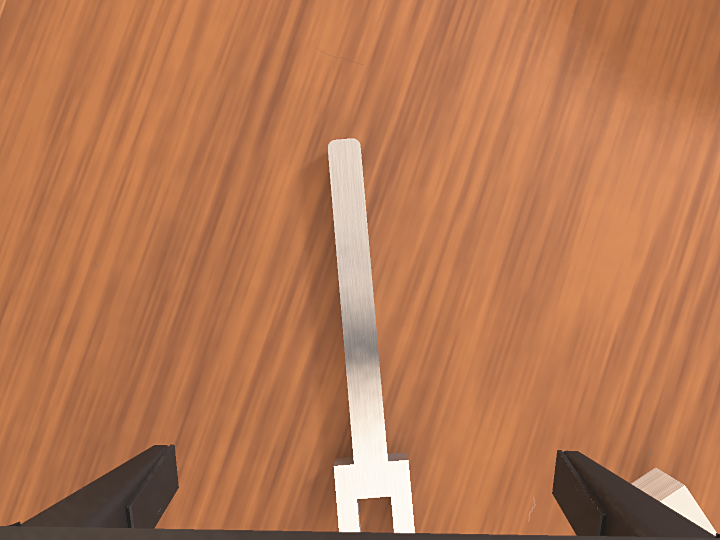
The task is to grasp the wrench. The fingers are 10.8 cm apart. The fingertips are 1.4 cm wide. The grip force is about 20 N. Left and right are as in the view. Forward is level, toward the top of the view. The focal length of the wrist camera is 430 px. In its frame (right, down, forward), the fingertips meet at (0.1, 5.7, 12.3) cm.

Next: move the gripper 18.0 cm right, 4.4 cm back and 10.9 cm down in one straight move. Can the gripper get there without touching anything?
Yes

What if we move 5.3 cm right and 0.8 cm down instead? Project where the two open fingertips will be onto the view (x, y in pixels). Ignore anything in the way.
(361, 456) and (719, 461)

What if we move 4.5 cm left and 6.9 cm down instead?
(145, 401) and (385, 404)

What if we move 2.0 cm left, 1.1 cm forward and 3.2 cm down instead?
(161, 399) and (458, 402)

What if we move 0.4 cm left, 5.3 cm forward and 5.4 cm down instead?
(225, 285) and (484, 287)
